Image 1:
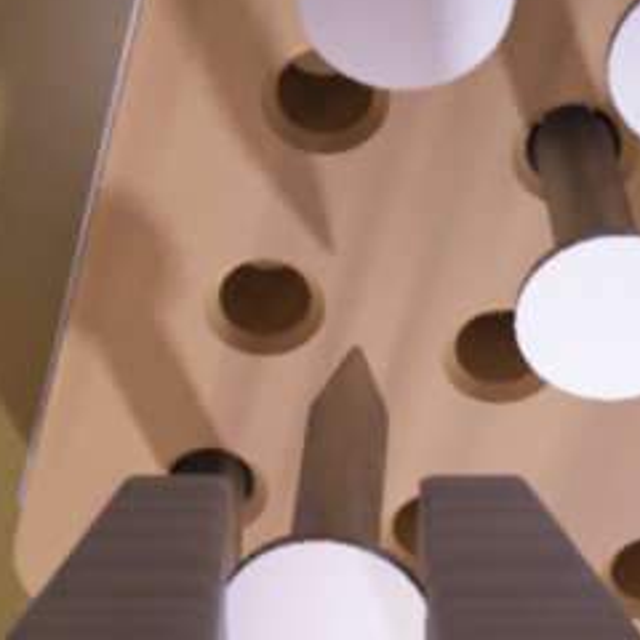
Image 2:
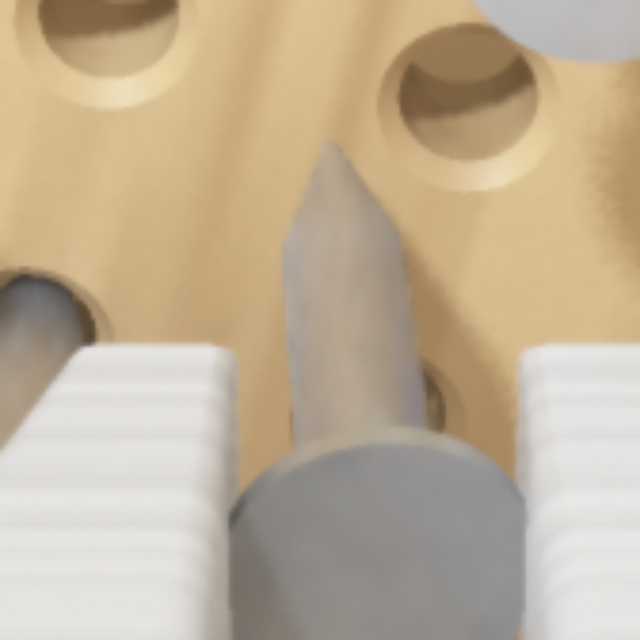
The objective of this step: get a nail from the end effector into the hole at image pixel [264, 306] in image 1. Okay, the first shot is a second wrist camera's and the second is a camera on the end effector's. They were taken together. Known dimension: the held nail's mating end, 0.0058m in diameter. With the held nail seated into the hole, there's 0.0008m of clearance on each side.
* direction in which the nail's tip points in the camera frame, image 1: [0.08, -0.31, 0.95]
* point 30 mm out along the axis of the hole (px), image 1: [248, 609]
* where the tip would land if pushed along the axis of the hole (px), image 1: [355, 309]
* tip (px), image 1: [356, 349]
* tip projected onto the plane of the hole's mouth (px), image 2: [332, 102]
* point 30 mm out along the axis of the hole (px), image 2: [494, 460]
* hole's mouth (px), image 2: [469, 107]
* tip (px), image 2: [330, 148]

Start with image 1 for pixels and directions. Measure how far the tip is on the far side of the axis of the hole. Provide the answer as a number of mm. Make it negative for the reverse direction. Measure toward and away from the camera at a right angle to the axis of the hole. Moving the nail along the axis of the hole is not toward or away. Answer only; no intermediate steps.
0.2
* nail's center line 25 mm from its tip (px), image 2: [370, 497]
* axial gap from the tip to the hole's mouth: 4.8 mm
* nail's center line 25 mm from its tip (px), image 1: [330, 579]

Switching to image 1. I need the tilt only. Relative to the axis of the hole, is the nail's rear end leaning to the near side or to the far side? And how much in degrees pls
near side, 5°

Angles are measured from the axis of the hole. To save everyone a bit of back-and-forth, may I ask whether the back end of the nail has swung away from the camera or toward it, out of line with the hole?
Toward

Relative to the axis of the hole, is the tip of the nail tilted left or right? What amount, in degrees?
right, 5°

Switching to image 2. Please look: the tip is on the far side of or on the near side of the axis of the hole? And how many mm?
near side, 0.4 mm
